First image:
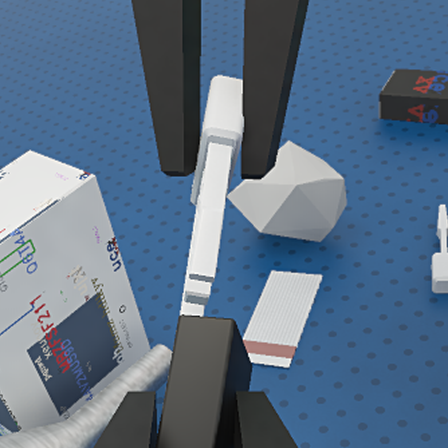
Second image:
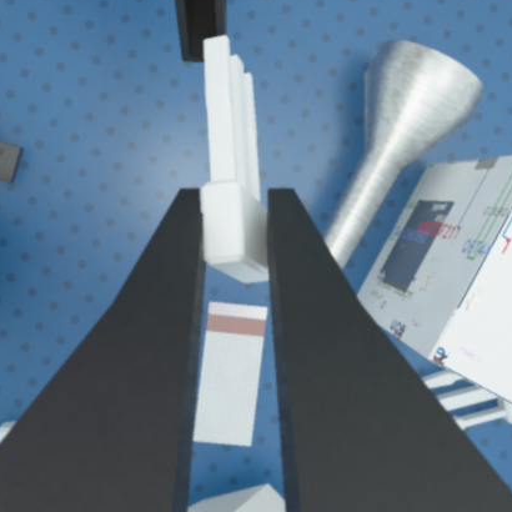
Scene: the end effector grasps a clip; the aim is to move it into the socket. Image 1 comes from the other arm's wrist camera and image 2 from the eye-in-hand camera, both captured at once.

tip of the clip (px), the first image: x=196, y=300
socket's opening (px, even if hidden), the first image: x=218, y=341
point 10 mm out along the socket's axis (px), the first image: x=227, y=291
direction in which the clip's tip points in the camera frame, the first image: [-0.13, 0.93, -0.35]
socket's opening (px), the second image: x=201, y=26
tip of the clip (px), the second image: x=229, y=59
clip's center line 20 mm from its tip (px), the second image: x=234, y=151
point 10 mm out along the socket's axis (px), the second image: x=200, y=66
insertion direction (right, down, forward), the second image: [0.00, -0.92, 0.39]
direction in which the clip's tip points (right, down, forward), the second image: [-0.06, -0.96, 0.27]
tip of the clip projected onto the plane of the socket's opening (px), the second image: x=229, y=27
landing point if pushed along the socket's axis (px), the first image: x=189, y=339
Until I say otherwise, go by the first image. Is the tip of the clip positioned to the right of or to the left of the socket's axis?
left
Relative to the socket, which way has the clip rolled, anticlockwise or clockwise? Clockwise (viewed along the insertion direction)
anticlockwise
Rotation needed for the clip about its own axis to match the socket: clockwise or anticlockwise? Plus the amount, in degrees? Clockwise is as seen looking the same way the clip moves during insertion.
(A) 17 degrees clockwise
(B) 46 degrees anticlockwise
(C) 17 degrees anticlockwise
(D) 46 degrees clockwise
A
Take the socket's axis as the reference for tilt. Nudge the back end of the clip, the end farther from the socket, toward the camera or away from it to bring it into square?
Toward the camera
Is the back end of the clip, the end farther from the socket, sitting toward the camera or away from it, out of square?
Away from it
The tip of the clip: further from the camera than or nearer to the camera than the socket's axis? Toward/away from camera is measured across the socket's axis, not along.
further
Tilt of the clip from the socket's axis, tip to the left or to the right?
right
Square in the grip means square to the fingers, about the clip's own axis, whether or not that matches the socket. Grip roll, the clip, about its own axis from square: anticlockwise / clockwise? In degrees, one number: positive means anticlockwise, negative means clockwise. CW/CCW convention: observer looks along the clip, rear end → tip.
17
